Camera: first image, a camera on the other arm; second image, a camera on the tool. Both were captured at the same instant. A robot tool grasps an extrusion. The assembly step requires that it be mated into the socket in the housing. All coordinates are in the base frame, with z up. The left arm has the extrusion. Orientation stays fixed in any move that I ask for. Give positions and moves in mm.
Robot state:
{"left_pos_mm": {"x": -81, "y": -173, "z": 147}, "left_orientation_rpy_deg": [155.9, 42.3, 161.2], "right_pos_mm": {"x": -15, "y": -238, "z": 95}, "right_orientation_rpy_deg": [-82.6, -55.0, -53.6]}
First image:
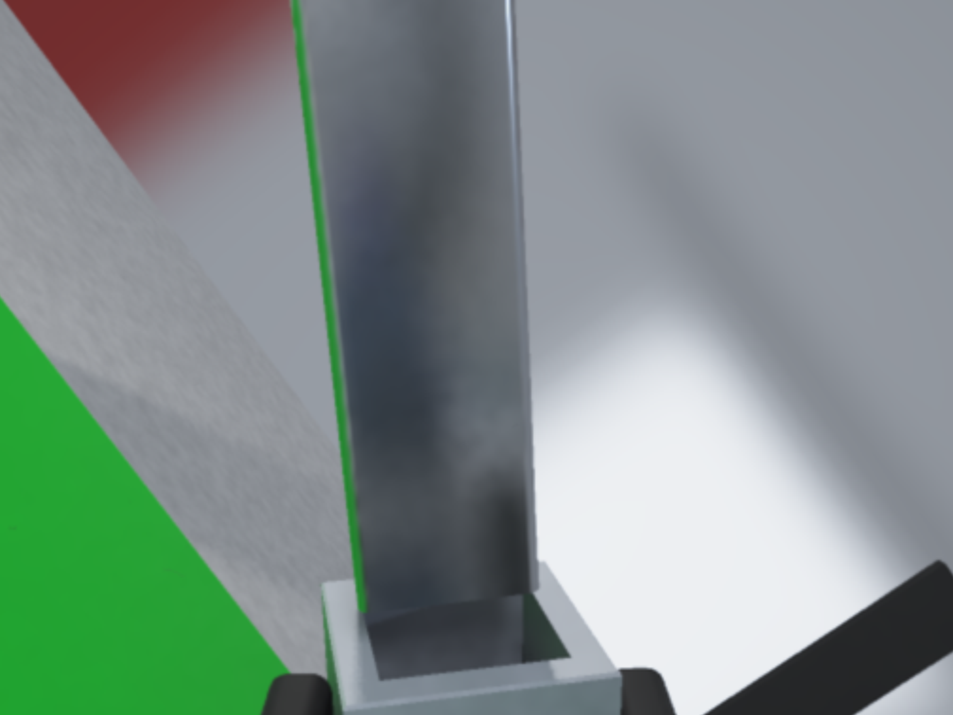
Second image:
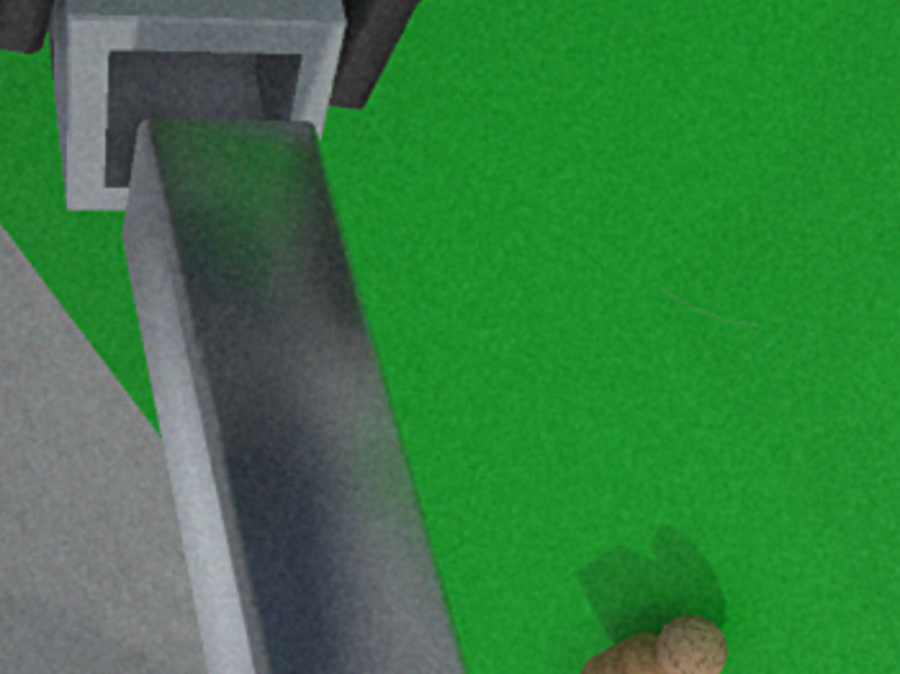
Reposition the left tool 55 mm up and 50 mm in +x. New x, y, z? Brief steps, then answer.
Now at {"x": -81, "y": -173, "z": 147}
Move by {"x": 50, "y": 0, "z": 55}
x: -81 + 50 = -31
y: -173 + 0 = -173
z: 147 + 55 = 202
So: {"x": -31, "y": -173, "z": 202}
